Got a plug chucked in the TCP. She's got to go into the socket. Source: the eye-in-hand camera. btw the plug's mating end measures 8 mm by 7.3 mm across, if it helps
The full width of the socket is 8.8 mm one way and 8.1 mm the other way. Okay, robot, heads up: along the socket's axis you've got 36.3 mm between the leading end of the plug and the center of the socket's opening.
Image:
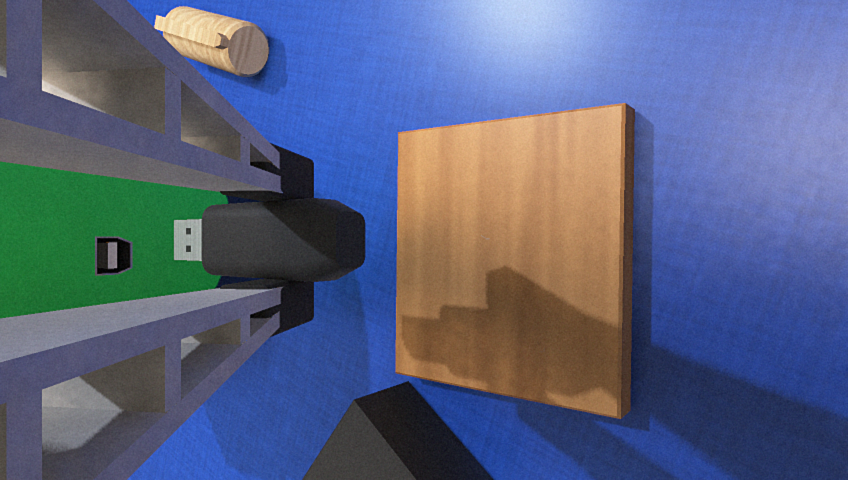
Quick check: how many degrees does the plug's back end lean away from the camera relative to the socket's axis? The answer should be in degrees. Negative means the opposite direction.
-1

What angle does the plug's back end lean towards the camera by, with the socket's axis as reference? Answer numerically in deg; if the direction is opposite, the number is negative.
1

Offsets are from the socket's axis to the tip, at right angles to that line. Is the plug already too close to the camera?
Yes

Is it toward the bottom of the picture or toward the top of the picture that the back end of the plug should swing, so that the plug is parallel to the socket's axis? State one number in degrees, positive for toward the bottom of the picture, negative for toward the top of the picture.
0
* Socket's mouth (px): (114, 255)
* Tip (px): (189, 240)
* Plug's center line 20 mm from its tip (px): (248, 240)
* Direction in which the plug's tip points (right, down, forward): [-0.80, 0.00, 0.60]
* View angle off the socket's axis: 24 degrees
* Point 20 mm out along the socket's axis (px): (155, 256)
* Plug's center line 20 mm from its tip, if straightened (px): (249, 239)
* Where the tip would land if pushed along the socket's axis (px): (108, 240)
